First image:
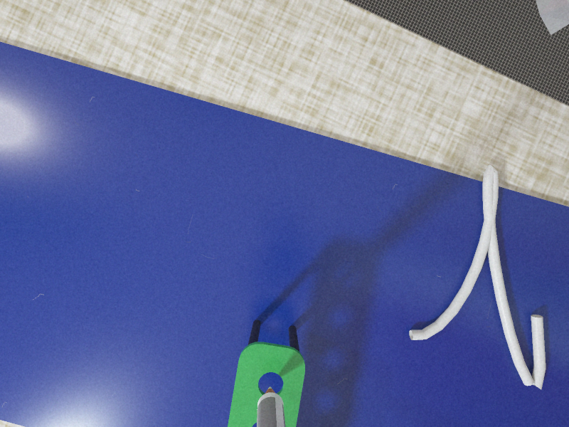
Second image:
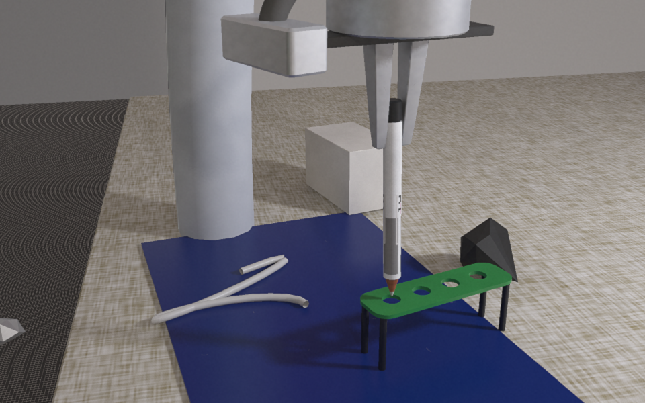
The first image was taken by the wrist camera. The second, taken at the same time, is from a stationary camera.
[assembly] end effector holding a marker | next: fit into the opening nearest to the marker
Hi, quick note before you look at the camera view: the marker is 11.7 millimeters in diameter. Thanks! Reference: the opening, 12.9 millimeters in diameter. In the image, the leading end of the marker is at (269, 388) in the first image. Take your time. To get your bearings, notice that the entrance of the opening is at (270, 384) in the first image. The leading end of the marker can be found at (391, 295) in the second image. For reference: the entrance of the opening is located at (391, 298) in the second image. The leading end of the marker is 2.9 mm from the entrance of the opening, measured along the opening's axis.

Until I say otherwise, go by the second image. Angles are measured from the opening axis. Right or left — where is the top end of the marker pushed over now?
It is pushed over to the left.
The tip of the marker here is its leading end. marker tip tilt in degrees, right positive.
2
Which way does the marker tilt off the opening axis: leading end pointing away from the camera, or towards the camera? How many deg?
Towards, 2°
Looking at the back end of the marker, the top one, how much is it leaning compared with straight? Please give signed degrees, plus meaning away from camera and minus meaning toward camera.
+2°
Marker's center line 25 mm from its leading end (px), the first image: (270, 420)
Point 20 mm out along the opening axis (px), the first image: (269, 409)
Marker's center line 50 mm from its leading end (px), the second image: (392, 226)
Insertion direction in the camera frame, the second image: [0.01, 0.93, 0.36]
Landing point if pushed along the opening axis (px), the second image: (391, 299)
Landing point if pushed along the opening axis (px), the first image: (270, 384)
